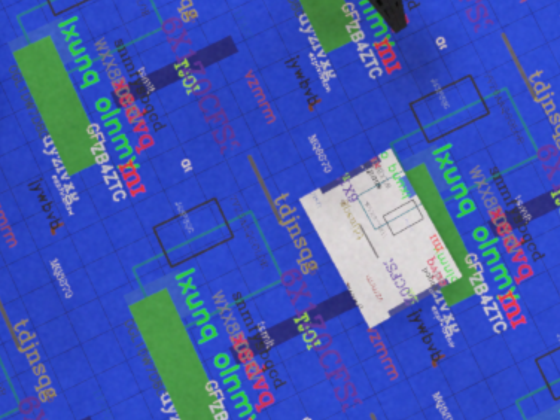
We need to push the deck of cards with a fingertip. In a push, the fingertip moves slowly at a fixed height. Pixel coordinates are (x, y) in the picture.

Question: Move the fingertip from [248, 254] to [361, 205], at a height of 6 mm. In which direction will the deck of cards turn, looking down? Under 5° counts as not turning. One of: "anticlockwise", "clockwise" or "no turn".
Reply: clockwise
